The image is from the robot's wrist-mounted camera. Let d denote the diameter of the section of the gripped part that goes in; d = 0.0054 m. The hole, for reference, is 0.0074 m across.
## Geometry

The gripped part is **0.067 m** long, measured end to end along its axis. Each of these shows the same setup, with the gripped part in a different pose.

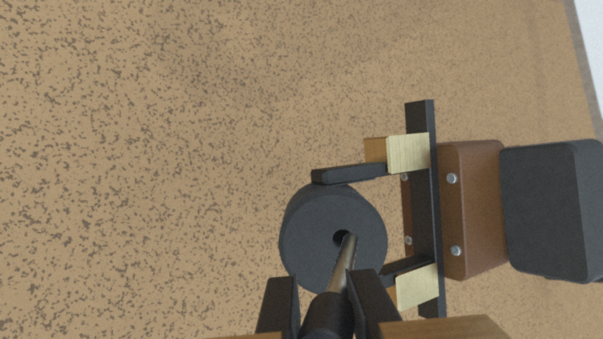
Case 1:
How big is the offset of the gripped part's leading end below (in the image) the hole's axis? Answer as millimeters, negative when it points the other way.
-3.3

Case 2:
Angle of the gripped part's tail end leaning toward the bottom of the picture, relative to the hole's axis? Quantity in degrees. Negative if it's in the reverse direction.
+3

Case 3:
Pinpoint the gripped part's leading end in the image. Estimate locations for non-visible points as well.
(350, 240)

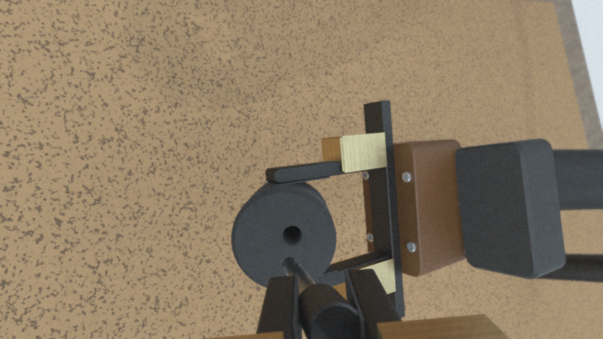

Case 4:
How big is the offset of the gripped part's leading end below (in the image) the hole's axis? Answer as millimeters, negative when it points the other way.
+5.3

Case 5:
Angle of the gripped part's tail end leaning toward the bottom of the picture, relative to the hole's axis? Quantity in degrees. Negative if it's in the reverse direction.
-8

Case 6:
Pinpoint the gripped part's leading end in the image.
(290, 264)

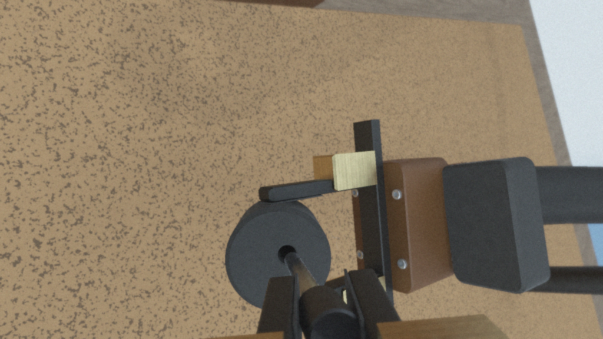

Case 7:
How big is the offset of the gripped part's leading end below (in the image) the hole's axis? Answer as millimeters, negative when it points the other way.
-2.8

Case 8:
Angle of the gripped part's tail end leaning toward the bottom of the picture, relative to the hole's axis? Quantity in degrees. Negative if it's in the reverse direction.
-3

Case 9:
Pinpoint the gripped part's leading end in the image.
(292, 259)

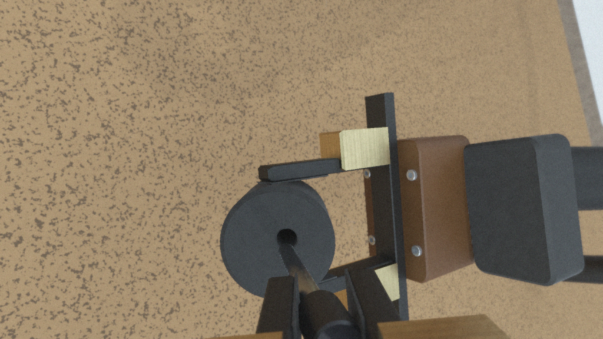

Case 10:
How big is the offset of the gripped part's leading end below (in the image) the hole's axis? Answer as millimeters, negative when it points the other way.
+2.6

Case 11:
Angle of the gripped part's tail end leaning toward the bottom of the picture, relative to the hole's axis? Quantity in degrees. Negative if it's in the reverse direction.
-1

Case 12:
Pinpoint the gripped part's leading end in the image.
(286, 250)

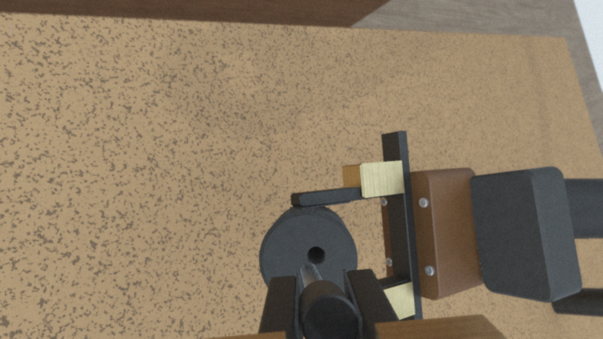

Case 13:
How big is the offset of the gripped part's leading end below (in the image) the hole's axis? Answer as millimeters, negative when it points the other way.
-1.2

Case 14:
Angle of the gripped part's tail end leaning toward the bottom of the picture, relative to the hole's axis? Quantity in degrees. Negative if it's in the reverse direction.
-6

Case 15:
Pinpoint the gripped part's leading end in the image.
(308, 270)

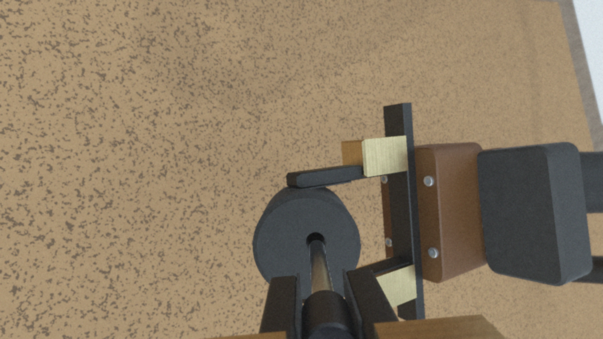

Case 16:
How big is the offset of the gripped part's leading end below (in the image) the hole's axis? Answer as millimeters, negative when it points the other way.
-1.9

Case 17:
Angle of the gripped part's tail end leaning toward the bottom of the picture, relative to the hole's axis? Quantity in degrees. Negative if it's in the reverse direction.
0

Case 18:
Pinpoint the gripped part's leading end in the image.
(316, 247)

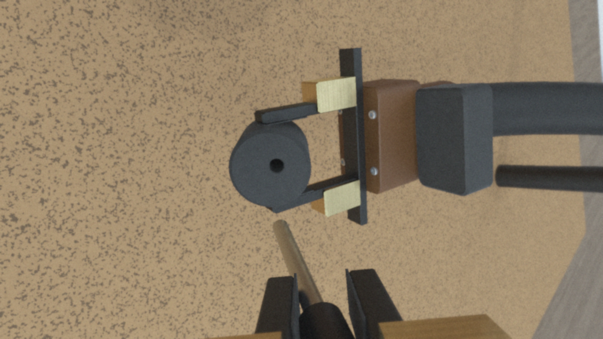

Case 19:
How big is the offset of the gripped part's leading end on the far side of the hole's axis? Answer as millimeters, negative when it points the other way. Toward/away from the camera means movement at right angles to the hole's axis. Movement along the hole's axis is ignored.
+0.4

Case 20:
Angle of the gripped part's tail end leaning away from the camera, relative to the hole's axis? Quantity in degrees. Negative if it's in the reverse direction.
-3

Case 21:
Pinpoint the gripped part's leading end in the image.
(280, 226)

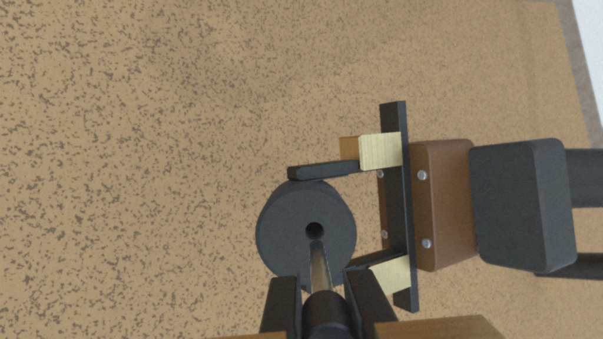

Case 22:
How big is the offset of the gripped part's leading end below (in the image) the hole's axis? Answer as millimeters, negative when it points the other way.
0.0

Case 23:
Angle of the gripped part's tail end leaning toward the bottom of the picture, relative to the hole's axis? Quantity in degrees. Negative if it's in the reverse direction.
0

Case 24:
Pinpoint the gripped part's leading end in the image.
(316, 247)
